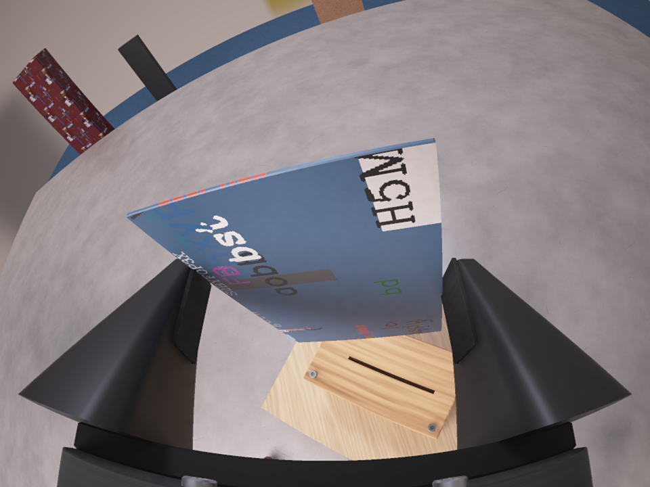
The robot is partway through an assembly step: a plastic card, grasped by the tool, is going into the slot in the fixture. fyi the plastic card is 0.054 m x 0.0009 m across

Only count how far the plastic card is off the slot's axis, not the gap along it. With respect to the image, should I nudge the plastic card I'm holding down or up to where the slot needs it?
down
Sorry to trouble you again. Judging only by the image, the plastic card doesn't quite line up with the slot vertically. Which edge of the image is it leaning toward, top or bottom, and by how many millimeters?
Top, 3.3 mm
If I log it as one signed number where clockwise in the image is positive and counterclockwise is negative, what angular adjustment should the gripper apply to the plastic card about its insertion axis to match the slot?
26°
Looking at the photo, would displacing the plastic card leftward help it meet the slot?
Yes
